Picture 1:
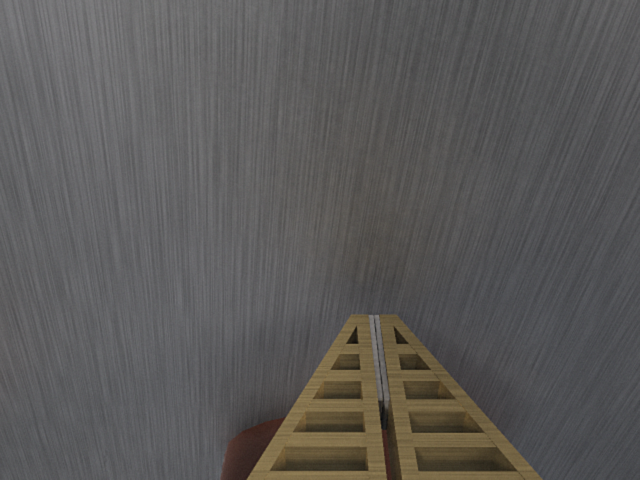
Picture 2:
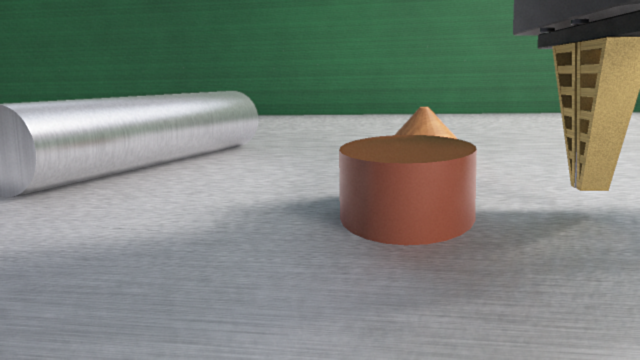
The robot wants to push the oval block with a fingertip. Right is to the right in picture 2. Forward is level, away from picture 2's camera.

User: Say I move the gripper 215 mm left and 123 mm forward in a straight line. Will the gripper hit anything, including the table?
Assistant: Yes
